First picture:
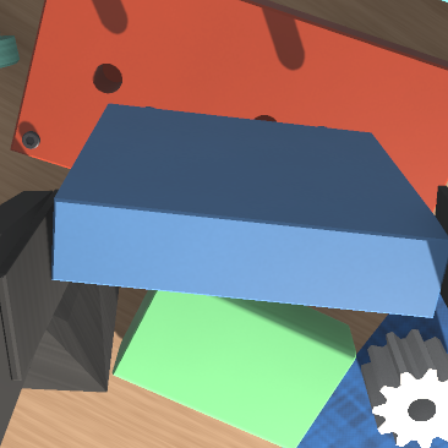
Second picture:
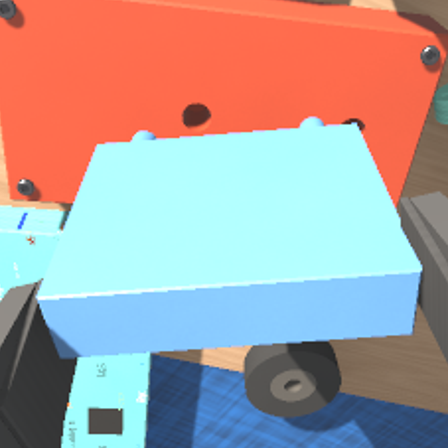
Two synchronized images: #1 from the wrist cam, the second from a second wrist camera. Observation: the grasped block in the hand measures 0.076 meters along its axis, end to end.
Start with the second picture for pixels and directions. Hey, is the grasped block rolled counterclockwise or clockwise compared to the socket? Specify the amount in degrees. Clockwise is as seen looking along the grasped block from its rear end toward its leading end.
Counterclockwise, 11 deg

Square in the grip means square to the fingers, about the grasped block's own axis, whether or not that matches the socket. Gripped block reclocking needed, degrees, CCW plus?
+8°

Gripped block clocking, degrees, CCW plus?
-8°

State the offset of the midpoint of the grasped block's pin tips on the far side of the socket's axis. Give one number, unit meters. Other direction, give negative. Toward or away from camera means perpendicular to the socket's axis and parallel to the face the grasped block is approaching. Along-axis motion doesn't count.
-0.0043

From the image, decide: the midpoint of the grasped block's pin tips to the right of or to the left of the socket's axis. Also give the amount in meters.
Left, 0.0137 m

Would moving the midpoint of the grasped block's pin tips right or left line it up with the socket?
Right

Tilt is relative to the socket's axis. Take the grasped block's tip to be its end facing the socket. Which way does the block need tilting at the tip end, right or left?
Left

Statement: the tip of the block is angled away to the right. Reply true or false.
true

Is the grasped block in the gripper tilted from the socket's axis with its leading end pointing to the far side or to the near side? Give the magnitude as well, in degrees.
Far side, 1 deg
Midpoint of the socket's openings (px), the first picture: (186,104)
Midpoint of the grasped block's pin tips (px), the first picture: (235,128)
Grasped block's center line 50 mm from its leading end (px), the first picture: (243,199)
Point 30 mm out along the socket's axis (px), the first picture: (176,133)
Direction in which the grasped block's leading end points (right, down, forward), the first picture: [0.00, -0.35, 0.94]
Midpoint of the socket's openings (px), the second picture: (275,124)
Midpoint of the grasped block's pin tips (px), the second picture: (228,135)
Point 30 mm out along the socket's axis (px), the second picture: (288,172)
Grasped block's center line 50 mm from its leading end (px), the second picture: (229,234)
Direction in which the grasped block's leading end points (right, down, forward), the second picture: [-0.02, -0.61, 0.79]
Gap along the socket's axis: 0.0102 m
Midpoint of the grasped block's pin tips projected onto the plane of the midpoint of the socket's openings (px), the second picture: (226,121)
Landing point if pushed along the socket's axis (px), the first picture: (235,119)

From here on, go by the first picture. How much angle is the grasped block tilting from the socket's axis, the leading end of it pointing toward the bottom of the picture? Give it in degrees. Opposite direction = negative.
-1

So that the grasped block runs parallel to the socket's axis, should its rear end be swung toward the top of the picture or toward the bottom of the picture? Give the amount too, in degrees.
Up, 1 deg
